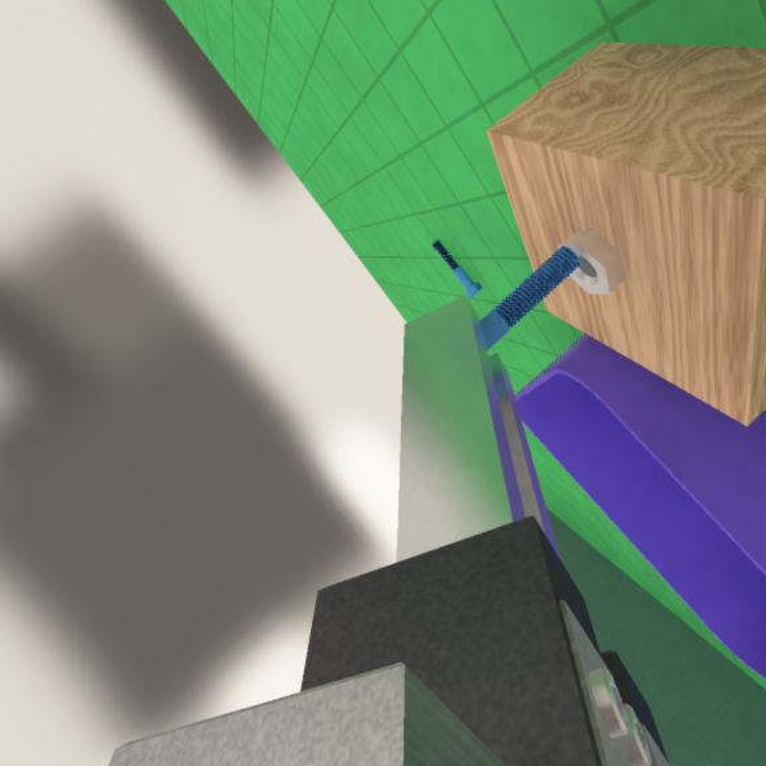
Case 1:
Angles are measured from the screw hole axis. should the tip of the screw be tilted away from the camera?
yes
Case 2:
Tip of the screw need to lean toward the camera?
No
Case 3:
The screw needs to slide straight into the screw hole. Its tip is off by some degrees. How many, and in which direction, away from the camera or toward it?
7 degrees, toward the camera.
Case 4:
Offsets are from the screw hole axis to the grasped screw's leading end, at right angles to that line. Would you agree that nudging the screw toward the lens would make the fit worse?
Yes
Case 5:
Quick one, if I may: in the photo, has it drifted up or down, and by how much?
Up, 5.4 mm
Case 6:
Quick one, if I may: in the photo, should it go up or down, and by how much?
Down, 5.4 mm
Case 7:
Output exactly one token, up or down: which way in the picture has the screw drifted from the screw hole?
up
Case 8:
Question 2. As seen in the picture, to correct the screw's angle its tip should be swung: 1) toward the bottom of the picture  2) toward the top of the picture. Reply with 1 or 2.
1
